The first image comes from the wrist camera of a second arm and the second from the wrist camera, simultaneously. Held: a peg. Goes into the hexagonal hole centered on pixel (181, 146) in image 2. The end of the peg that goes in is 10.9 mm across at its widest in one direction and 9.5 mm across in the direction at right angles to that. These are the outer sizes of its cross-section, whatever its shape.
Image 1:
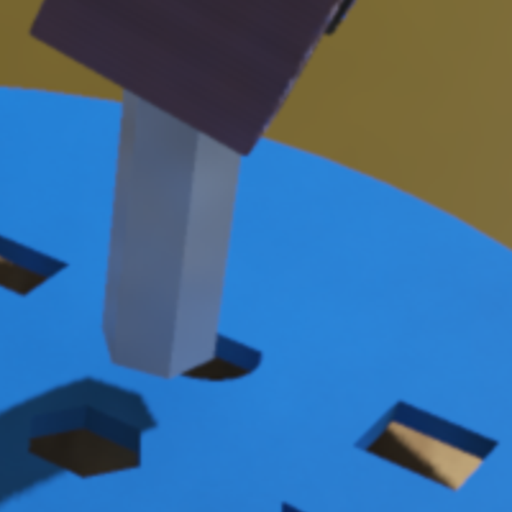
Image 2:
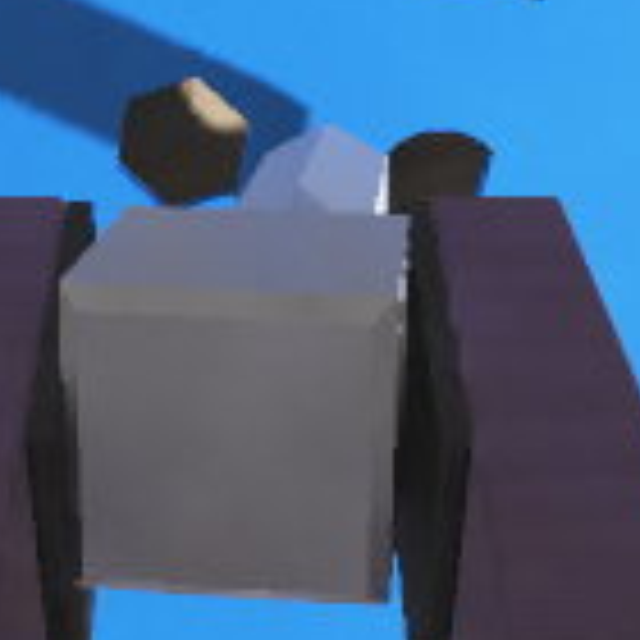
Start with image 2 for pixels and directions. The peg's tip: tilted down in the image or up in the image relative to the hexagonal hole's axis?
down
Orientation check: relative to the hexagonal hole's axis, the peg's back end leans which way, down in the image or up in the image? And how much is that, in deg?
up, 2 degrees
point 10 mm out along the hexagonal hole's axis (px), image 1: (101, 349)
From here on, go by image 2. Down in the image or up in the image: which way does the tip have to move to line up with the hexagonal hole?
up
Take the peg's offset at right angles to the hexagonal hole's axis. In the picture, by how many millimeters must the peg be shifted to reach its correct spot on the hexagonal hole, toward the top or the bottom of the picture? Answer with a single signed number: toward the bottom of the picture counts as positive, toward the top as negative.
-2.3 mm
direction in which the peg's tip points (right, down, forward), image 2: [0.13, -0.12, 0.98]
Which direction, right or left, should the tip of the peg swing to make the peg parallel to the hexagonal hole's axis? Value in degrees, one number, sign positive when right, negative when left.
-7
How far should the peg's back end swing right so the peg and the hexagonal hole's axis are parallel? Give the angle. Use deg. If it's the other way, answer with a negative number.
+7
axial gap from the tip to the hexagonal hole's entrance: 5.1 mm
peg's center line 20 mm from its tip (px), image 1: (177, 163)
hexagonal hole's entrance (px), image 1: (85, 441)
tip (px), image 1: (156, 342)
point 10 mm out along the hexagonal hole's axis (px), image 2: (175, 176)
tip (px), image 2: (326, 189)
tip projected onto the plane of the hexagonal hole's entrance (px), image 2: (324, 173)
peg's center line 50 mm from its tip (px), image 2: (240, 414)
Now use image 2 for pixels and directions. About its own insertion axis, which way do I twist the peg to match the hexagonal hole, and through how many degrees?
Clockwise, through 12 degrees.
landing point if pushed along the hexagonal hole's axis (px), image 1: (148, 386)
